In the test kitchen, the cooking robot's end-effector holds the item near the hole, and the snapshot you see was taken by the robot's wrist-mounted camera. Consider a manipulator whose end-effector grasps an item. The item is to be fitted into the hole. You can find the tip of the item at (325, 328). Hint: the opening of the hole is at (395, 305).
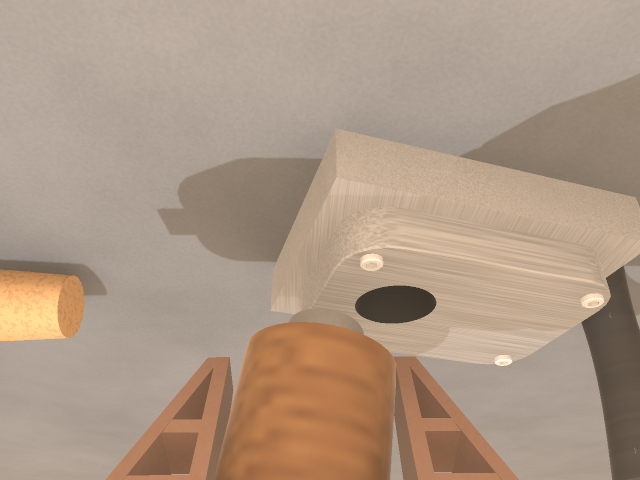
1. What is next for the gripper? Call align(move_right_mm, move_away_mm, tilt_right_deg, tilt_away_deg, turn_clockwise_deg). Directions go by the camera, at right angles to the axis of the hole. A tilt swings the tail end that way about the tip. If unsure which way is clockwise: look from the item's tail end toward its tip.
align(14.3, 4.2, 7, 5, 0)
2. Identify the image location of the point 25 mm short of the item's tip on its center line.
(306, 455)
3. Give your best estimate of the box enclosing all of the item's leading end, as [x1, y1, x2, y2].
[290, 308, 362, 346]
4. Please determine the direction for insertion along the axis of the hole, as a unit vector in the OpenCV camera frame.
[0.01, -0.82, 0.57]
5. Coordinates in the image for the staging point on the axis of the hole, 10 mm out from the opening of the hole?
(398, 350)
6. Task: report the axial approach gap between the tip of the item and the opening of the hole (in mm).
7 mm
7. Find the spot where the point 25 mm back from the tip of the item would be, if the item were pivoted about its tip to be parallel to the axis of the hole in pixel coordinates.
(325, 460)
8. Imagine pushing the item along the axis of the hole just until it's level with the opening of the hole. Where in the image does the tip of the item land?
(326, 298)
